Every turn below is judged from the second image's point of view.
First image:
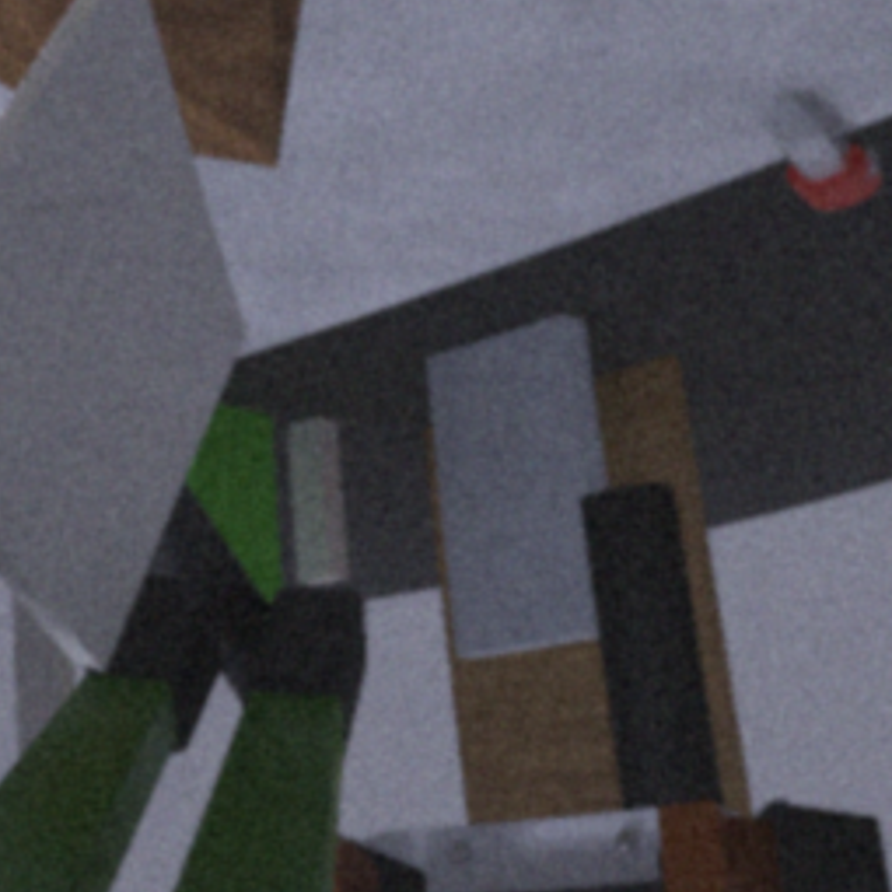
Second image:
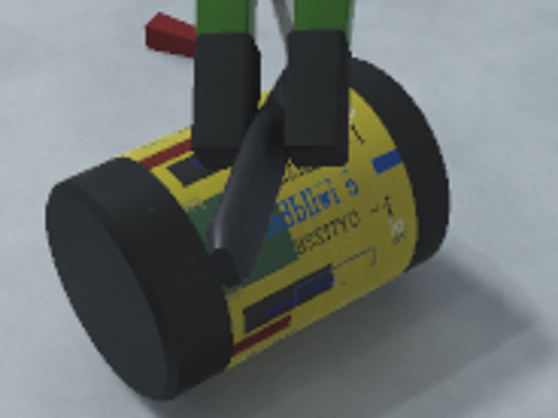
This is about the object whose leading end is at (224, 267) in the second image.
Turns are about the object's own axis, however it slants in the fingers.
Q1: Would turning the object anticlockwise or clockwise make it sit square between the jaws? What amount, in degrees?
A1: Clockwise, 12.7°
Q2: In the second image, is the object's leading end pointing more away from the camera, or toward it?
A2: Toward
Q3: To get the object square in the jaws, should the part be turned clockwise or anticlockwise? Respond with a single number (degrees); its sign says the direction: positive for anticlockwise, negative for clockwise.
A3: -12.7
